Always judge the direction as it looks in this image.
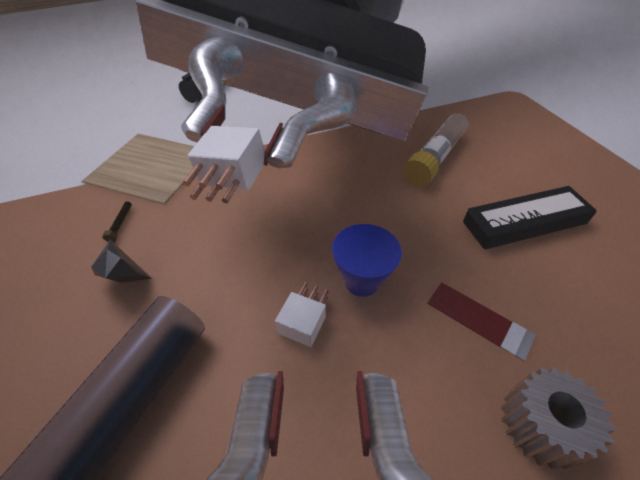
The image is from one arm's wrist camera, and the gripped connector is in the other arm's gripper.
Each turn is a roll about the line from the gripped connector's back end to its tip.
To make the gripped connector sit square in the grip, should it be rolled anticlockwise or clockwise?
clockwise
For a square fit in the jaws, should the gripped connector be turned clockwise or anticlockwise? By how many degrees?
19° clockwise
